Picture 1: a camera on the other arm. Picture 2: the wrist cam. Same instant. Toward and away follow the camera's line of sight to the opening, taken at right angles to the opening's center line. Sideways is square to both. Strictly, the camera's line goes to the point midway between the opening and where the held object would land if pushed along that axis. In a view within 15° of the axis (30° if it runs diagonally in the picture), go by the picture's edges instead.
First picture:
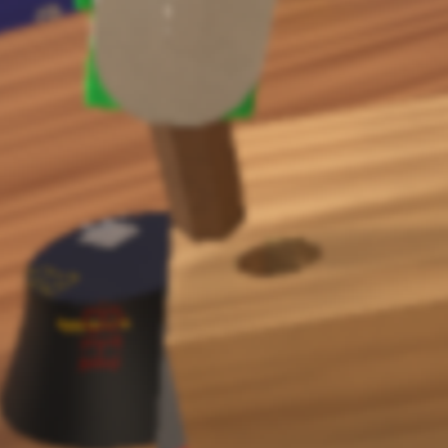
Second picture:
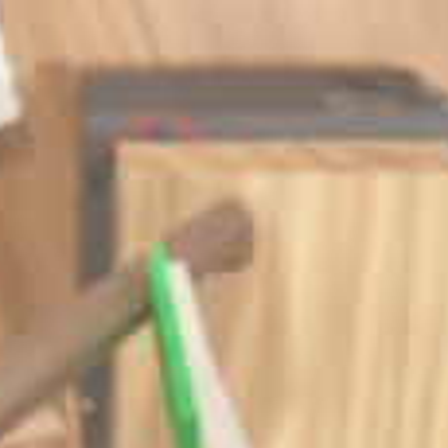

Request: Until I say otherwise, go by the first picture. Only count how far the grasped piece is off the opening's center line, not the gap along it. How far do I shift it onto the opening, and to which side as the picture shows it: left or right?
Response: 7.7 mm to the right

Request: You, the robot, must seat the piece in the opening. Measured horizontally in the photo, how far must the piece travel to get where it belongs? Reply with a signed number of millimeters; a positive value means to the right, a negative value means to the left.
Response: +7.7 mm

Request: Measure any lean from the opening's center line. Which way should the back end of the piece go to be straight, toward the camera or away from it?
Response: Away from the camera, by 33.5°.

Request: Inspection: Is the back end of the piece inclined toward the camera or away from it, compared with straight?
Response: The back end is inclined 33.5° toward the camera.

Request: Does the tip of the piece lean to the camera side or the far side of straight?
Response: It leans to the far side, by 33.5°.
